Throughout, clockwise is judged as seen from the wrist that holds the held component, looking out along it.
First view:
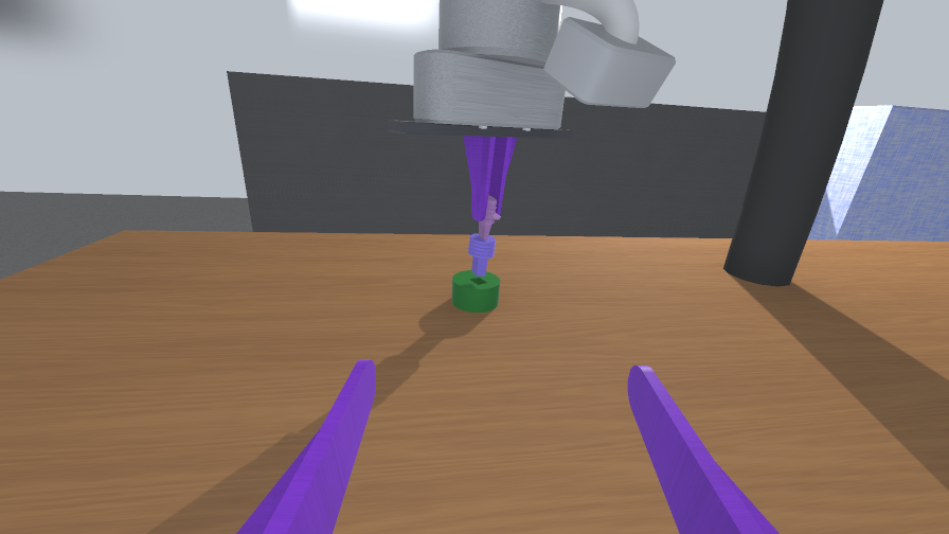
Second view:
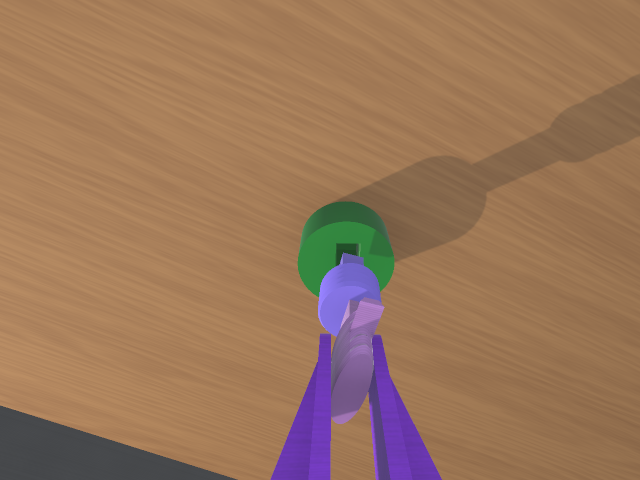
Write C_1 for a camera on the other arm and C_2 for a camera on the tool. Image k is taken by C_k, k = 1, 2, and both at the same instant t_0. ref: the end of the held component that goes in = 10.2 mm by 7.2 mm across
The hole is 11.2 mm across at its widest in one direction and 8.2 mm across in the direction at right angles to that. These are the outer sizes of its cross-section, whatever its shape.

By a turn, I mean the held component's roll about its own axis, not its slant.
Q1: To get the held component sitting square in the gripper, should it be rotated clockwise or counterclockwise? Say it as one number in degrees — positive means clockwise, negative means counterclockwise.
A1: -14
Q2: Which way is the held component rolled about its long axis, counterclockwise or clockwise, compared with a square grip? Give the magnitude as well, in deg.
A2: clockwise, 14°
